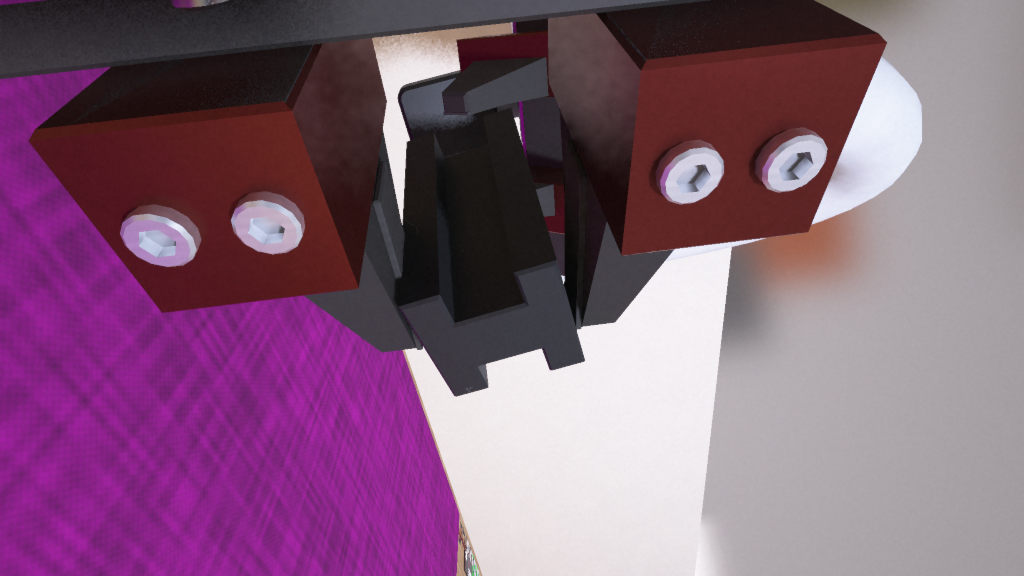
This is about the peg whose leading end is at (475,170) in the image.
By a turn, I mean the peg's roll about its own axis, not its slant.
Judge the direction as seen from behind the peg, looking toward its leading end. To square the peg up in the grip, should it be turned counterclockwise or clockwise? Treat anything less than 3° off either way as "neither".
clockwise
